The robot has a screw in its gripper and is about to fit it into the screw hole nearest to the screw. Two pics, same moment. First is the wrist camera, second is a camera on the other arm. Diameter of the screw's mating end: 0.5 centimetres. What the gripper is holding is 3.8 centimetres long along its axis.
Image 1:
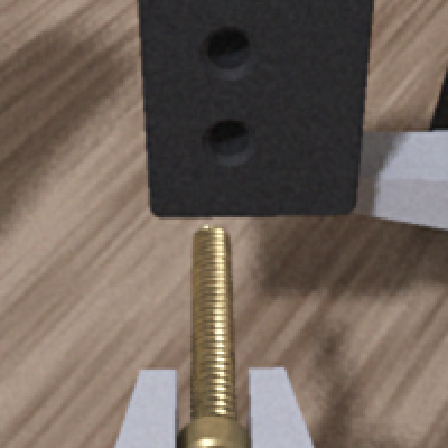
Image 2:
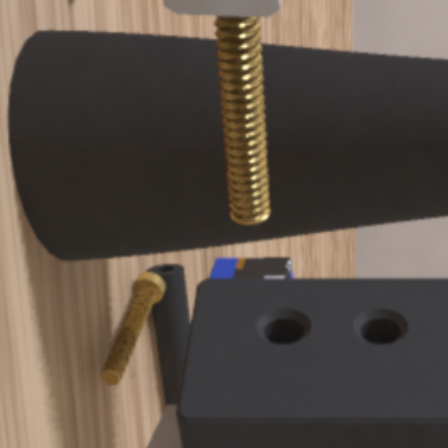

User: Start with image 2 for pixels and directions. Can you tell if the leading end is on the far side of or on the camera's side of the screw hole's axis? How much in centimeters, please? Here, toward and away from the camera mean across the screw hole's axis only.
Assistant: 0.29 cm to the far side
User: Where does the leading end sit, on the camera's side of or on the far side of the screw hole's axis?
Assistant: Far side
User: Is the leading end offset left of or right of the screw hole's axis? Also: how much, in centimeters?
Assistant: 0.35 cm left
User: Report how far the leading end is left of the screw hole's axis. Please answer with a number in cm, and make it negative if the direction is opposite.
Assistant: +0.35
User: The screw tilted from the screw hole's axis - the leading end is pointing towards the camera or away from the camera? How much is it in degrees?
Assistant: 0°
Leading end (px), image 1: (211, 240)
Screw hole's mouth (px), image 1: (229, 142)
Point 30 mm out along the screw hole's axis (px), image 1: (235, 291)
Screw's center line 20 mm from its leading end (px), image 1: (212, 350)
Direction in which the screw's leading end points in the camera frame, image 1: [0.00, -0.69, 0.72]
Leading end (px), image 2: (250, 214)
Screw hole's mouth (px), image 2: (283, 325)
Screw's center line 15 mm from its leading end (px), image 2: (242, 100)
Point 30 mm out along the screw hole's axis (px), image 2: (273, 119)
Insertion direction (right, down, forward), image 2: [0.00, 0.70, 0.71]
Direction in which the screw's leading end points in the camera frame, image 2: [-0.01, 0.70, 0.71]
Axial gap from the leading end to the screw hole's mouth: 1.59 cm
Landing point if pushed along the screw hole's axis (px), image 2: (257, 313)
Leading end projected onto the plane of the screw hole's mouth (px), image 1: (210, 166)
